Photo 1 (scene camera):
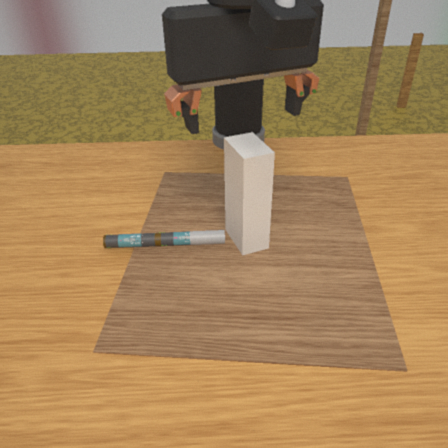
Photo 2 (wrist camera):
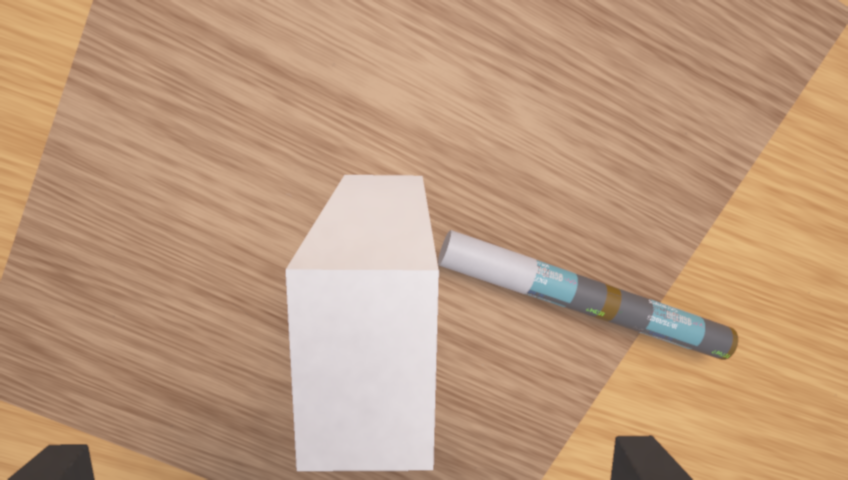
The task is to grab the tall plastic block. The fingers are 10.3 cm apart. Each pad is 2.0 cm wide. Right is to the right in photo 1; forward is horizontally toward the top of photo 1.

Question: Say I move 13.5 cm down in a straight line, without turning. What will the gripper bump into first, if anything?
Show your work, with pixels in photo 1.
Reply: Path of the gripper's tip: [244, 120] to [242, 227]
Height above the table: 14.4 cm to 0.9 cm
After 6.4 cm, the body of the gripper hits the tall plastic block at [255, 135].
Answer: The tall plastic block
